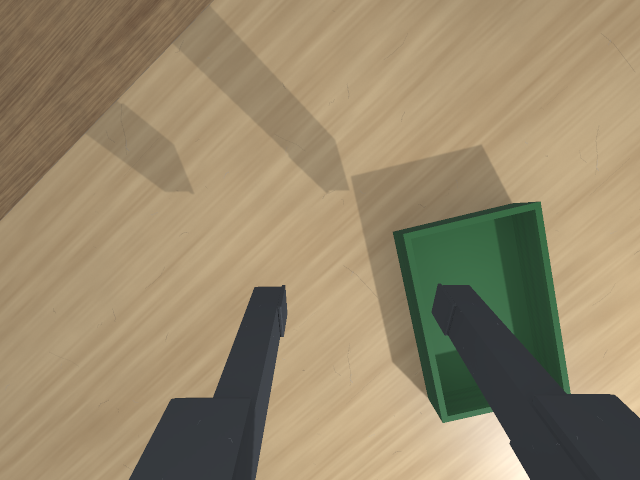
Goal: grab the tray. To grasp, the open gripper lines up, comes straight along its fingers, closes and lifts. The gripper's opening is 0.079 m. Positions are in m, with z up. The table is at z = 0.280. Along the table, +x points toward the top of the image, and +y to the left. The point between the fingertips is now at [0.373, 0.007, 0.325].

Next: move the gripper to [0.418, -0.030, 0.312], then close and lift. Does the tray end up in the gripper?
No.

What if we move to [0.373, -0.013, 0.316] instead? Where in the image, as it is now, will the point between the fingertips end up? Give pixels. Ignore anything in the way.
[391, 293]

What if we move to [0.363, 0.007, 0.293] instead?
[352, 298]
